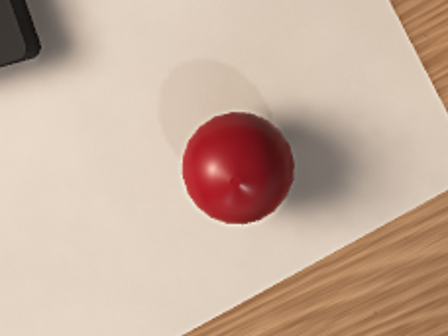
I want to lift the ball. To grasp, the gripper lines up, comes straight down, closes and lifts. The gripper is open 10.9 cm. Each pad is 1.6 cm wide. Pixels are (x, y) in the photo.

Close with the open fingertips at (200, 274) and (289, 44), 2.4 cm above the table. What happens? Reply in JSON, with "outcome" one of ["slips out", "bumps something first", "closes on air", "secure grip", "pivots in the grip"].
{"outcome": "secure grip"}
